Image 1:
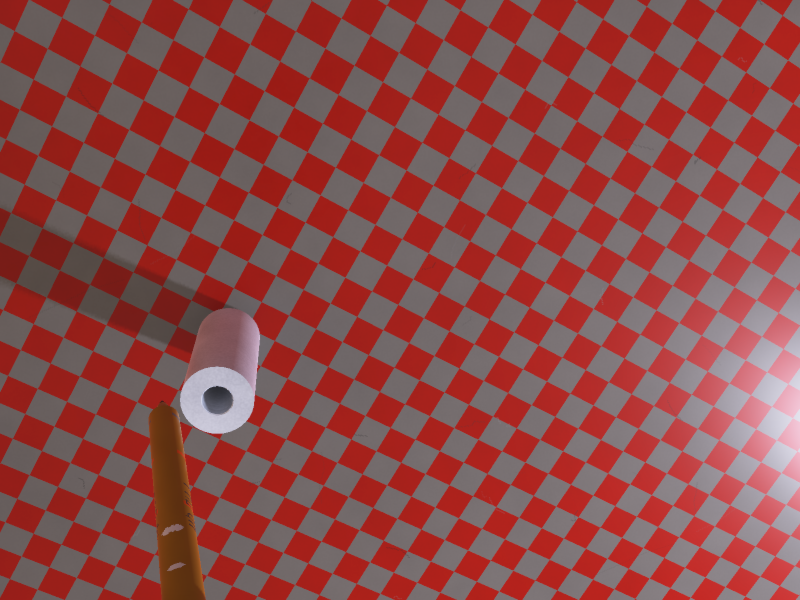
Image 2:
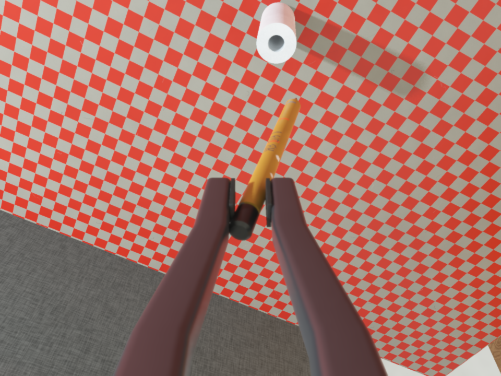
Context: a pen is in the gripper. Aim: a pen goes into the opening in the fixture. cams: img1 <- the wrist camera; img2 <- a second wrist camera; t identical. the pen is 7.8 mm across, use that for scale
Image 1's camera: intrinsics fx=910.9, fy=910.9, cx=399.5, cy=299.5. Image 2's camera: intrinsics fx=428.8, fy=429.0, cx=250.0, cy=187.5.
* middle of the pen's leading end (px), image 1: (162,401)
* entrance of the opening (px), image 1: (217,400)
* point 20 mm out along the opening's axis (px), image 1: (212,427)
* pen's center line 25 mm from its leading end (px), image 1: (166,444)
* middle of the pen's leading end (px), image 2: (296,98)
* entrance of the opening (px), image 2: (276,43)
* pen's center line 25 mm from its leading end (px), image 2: (288,117)
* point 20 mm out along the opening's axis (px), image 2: (275,53)
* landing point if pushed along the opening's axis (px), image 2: (294,73)
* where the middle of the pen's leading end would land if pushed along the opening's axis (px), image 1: (179,349)

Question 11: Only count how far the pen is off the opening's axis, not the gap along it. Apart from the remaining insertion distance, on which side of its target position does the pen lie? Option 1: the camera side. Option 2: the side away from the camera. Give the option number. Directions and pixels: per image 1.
1

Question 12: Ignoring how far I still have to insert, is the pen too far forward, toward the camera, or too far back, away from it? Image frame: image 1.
It's too far forward.

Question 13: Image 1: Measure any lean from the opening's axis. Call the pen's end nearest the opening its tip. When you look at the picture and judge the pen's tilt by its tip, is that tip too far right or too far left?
The tip is too far left.

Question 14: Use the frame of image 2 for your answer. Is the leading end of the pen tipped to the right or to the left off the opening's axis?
right

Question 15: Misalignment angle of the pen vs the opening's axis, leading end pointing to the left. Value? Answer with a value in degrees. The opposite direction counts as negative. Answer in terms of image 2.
-10
